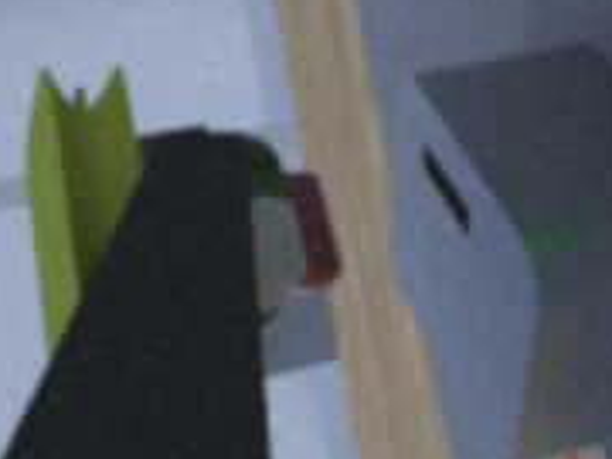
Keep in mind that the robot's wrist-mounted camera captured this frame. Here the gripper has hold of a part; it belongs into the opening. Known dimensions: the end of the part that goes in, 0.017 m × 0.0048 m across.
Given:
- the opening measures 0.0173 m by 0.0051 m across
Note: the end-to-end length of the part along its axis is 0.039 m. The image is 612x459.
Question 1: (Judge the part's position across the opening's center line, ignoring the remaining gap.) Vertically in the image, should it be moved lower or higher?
Higher

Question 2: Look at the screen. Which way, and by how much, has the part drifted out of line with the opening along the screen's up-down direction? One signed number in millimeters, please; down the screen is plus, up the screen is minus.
+2 mm

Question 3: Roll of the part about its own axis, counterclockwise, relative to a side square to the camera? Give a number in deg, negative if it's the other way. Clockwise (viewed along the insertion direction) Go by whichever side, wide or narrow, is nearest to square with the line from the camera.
29

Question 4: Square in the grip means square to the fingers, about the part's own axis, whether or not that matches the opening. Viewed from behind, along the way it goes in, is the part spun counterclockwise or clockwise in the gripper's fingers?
clockwise

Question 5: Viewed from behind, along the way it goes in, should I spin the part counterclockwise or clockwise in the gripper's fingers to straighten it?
counterclockwise

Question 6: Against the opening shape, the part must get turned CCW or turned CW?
CCW

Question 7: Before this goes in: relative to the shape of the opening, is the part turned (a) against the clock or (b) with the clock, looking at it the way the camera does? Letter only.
b

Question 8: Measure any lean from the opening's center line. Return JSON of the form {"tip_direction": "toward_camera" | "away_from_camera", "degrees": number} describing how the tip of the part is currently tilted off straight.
{"tip_direction": "away_from_camera", "degrees": 9}

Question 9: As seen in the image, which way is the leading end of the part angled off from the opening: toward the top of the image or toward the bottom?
bottom

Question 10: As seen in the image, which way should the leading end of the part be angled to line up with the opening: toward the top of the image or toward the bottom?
top
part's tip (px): (324, 228)
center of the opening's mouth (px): (445, 188)
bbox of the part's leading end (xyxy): [307, 172, 343, 285]
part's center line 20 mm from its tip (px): (190, 235)
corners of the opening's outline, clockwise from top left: (424, 140), (471, 213), (468, 239), (422, 166)
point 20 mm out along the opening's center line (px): (318, 217)
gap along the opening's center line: 20 mm
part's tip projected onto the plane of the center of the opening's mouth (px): (451, 199)
